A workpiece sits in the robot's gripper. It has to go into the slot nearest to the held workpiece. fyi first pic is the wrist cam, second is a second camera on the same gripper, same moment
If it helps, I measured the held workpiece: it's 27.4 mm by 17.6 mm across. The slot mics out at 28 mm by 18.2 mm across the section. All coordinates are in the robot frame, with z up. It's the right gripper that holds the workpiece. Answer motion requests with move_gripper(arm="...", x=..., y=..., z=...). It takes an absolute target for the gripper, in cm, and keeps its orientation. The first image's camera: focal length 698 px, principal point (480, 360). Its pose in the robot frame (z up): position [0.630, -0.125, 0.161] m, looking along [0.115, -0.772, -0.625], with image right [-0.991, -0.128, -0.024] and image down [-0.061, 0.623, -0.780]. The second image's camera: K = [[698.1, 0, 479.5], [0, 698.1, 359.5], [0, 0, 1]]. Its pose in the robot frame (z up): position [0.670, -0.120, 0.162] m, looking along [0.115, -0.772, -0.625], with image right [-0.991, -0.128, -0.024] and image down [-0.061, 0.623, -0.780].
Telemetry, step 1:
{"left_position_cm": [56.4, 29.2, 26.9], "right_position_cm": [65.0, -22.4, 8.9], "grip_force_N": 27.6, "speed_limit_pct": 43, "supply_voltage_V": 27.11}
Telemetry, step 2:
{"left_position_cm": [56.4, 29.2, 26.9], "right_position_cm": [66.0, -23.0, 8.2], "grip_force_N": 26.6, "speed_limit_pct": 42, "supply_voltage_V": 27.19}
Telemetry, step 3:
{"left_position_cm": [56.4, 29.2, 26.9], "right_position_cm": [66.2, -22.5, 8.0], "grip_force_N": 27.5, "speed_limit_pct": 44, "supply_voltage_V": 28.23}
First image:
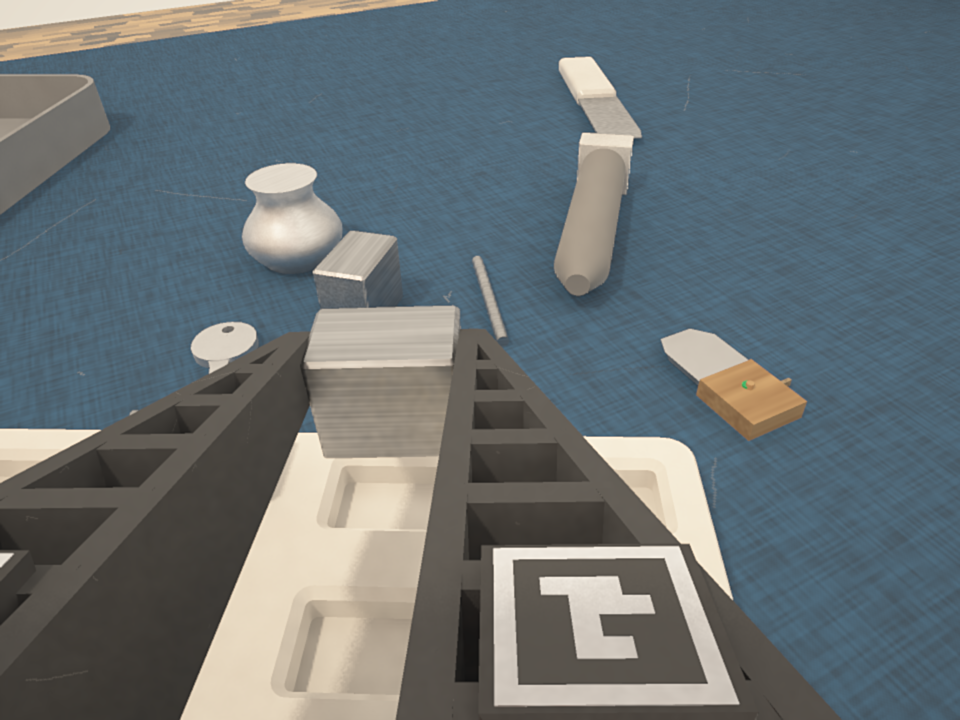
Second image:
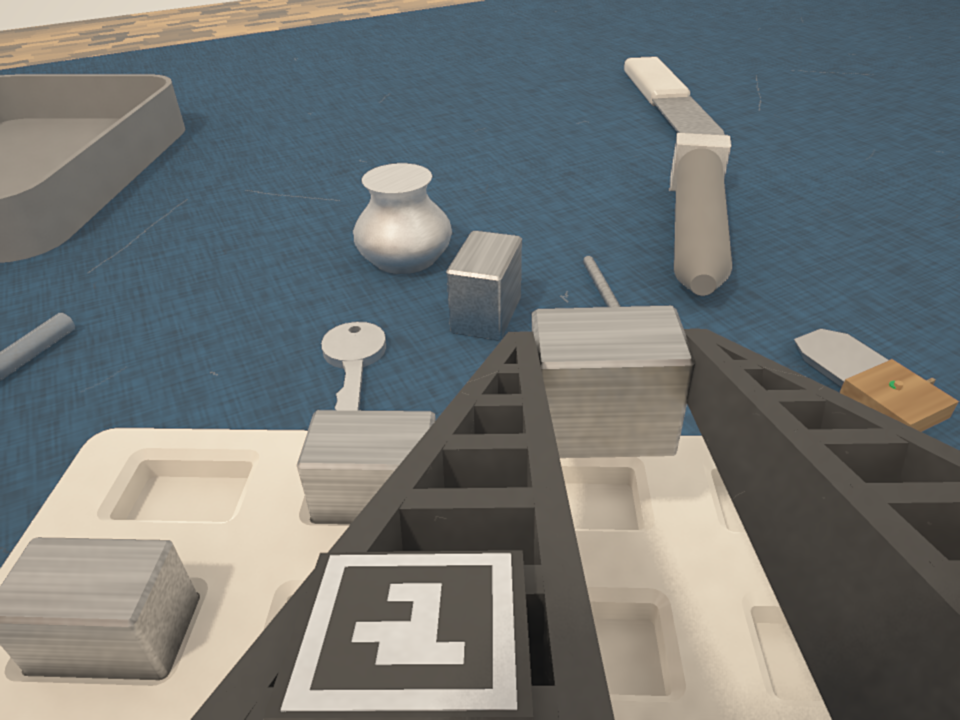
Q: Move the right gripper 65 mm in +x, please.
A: move_gripper(arm="right", x=72.7, y=-22.5, z=8.0)

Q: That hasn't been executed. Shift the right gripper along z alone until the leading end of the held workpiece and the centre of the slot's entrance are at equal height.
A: move_gripper(arm="right", x=66.2, y=-22.5, z=5.8)

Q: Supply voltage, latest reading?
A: 28.23 V
